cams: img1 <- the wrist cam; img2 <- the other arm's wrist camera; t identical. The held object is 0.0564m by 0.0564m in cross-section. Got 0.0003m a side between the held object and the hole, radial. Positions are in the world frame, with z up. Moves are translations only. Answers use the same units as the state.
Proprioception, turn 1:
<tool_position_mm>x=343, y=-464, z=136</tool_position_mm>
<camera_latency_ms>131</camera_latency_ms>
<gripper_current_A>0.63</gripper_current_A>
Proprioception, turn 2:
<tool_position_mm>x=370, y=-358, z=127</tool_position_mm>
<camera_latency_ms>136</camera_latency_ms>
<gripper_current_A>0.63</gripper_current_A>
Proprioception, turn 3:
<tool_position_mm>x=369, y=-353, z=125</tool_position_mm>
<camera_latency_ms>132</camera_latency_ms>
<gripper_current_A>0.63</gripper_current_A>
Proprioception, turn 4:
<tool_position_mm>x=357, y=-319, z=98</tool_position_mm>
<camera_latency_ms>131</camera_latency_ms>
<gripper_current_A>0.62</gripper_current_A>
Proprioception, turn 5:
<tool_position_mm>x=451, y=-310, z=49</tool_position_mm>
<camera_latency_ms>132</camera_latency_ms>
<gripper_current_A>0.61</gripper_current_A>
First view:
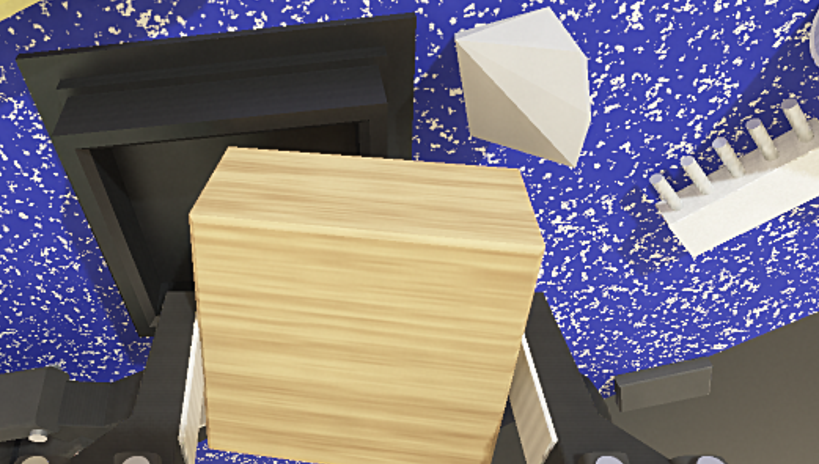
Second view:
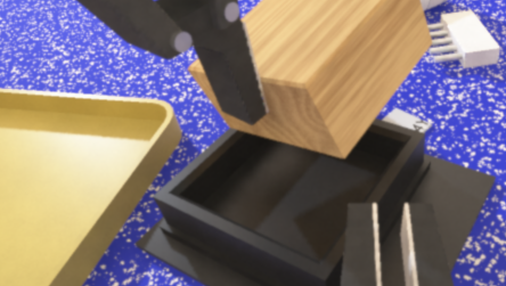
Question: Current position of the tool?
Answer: x=451, y=-310, z=49
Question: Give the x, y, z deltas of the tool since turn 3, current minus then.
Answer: x=82, y=43, z=-76
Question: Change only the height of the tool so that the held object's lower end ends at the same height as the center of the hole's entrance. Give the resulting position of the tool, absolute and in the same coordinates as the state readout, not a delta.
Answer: x=451, y=-310, z=34
